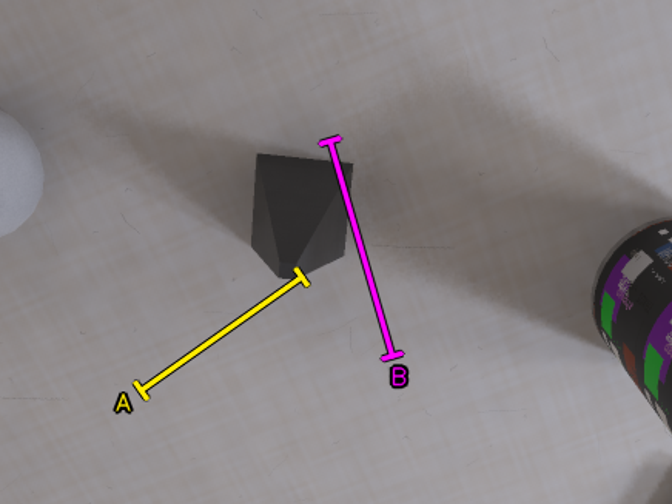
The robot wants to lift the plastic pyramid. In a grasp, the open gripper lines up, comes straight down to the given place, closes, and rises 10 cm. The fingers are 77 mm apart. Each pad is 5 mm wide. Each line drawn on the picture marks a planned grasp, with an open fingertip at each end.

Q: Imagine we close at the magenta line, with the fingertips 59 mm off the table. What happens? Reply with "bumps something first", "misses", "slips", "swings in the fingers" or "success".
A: misses
